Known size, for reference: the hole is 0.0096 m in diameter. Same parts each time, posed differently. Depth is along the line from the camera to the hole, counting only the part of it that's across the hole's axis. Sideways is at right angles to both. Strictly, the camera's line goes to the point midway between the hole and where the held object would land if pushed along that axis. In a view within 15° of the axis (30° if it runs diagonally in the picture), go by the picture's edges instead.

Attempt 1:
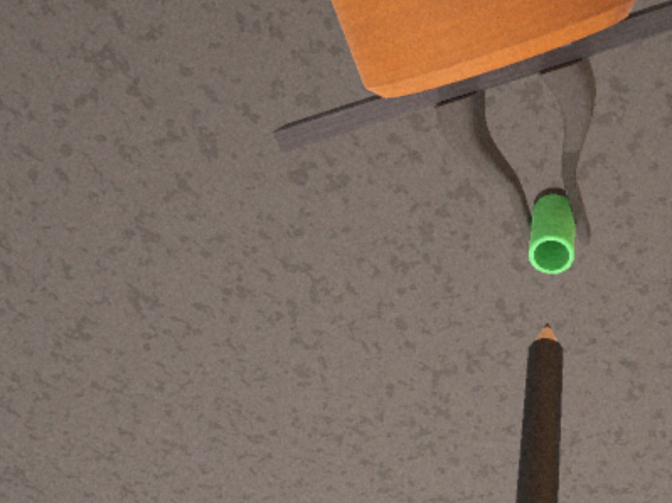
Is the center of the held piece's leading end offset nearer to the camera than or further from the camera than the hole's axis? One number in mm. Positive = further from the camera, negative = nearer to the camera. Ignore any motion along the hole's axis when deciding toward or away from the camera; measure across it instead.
0

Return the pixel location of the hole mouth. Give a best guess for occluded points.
(551, 255)

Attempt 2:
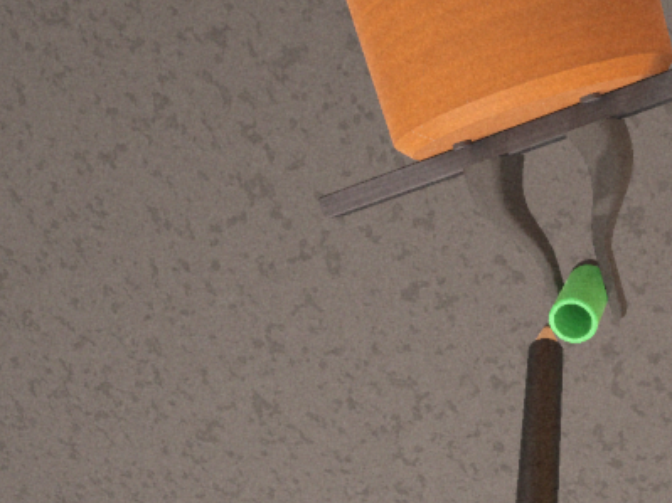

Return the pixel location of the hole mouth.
(572, 321)

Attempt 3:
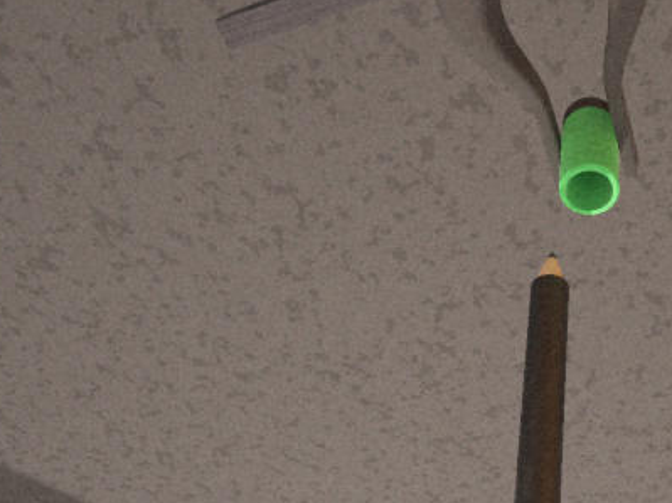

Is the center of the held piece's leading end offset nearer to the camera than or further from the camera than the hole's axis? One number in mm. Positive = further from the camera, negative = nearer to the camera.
16

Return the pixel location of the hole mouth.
(589, 191)

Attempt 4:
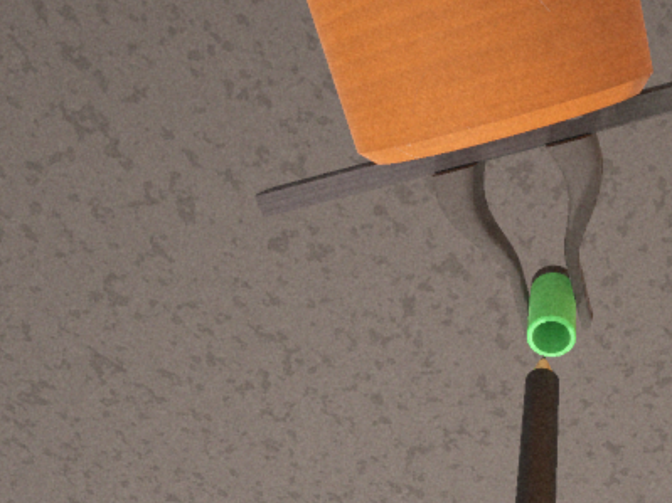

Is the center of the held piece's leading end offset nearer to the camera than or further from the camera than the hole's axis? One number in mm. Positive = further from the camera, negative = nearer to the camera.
5

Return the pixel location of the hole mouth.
(551, 337)

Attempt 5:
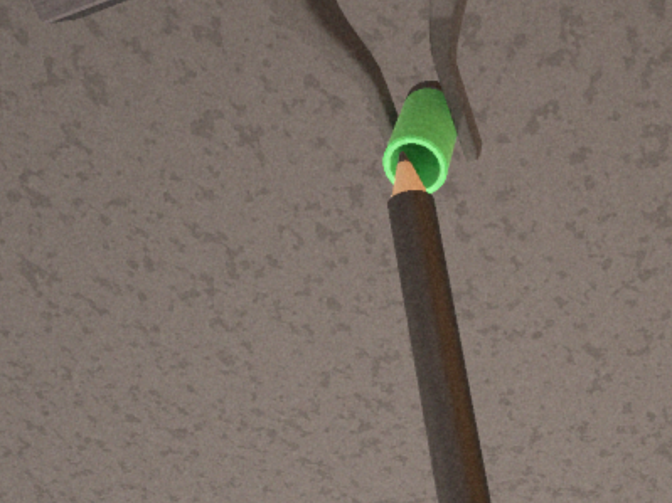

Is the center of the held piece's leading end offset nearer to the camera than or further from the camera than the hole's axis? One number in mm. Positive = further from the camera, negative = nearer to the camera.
-6

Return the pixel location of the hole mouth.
(415, 167)
